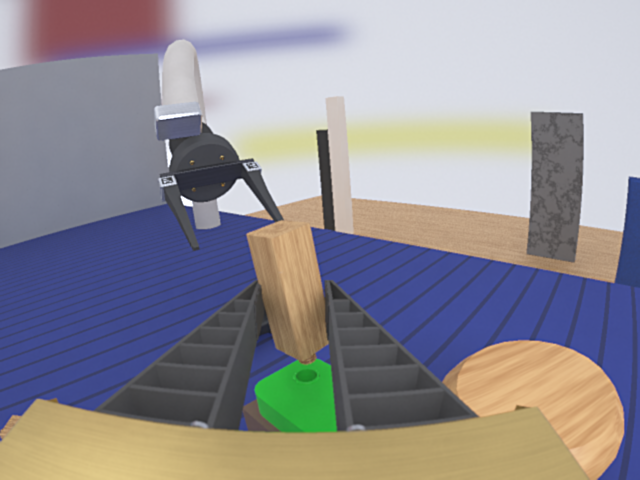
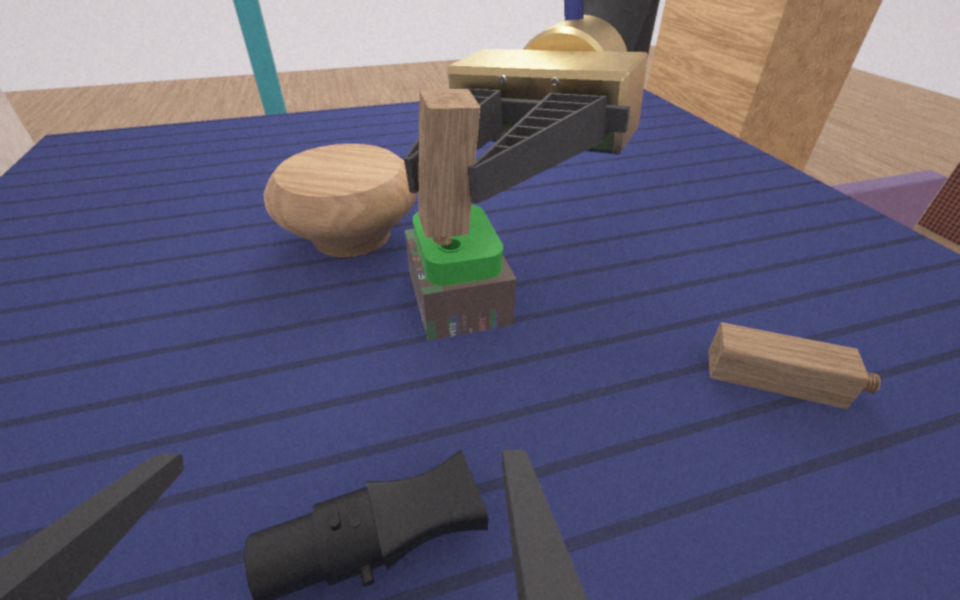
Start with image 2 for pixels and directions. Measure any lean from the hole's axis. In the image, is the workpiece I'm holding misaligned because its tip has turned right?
No

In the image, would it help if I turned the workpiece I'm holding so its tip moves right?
Yes

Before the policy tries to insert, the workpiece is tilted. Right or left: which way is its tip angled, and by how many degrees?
Left, 5 degrees

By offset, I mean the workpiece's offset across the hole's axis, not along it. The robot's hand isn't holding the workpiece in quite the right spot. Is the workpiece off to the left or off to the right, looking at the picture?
It's off to the left.

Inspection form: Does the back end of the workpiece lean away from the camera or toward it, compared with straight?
The back end leans 3° toward the camera.

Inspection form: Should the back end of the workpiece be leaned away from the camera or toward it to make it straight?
The back end should be leaned 3° away from the camera.

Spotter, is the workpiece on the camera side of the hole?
Yes
